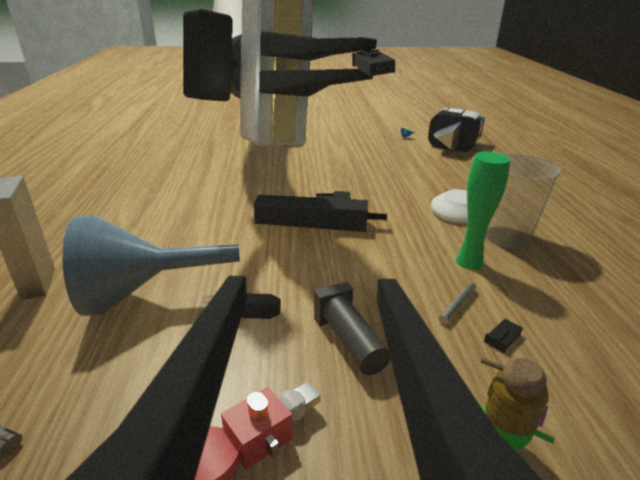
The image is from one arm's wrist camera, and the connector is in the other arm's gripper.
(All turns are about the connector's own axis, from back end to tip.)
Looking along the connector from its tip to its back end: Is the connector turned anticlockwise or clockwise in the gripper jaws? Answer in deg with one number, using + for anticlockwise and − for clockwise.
+13.0
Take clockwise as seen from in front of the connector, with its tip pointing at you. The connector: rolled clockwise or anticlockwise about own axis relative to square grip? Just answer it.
Anticlockwise
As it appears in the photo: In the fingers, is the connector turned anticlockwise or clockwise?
Anticlockwise
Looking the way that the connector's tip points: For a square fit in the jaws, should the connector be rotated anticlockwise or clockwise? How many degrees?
Anticlockwise, 13.0°
